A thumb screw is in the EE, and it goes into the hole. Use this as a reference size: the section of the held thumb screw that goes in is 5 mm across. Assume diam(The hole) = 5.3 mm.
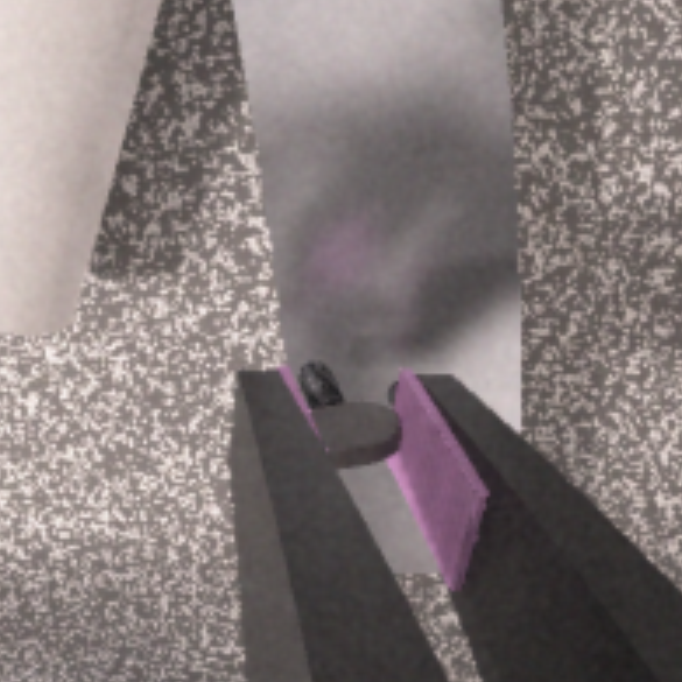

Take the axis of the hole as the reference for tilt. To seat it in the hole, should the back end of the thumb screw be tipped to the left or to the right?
left
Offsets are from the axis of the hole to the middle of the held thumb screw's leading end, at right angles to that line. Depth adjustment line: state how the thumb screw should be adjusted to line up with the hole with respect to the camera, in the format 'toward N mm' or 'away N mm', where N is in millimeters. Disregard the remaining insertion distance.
away 4.4 mm
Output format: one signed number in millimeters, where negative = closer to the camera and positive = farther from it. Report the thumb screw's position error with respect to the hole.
-4.4
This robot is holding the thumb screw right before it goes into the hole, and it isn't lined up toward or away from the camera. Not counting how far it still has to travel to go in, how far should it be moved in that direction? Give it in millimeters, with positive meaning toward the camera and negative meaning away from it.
-4.4 mm
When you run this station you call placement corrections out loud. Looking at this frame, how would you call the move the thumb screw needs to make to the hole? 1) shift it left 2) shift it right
2
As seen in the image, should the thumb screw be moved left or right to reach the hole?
Right
